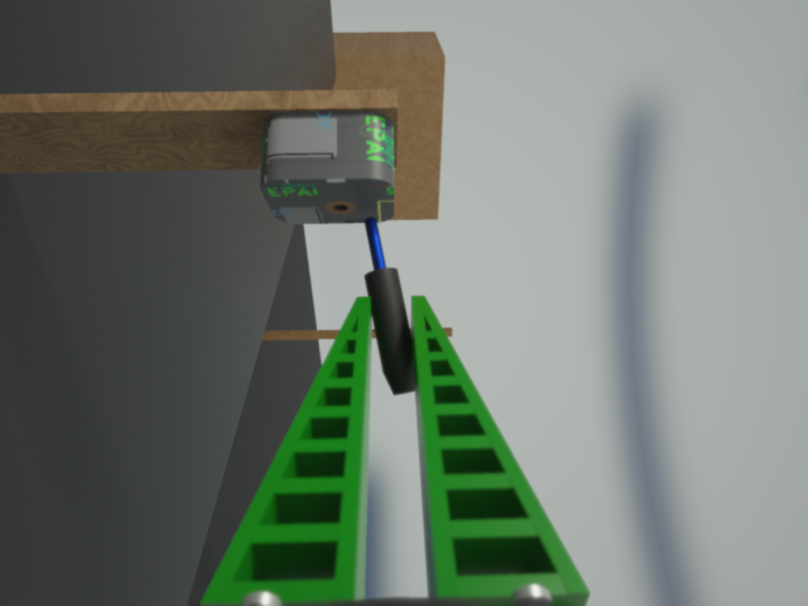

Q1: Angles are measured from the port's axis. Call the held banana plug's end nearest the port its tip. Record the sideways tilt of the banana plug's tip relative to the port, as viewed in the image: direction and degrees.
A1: Left, 10°
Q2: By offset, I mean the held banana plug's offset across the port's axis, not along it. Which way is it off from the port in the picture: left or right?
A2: Right
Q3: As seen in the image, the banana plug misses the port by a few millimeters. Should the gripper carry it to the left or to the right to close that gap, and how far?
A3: To the left, 9.0 mm
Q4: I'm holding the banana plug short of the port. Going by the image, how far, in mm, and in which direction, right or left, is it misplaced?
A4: 9.0 mm, right
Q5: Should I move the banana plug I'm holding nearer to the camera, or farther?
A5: I should move it nearer.
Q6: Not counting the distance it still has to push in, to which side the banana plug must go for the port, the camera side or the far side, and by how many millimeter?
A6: To the camera side, 3.2 mm.
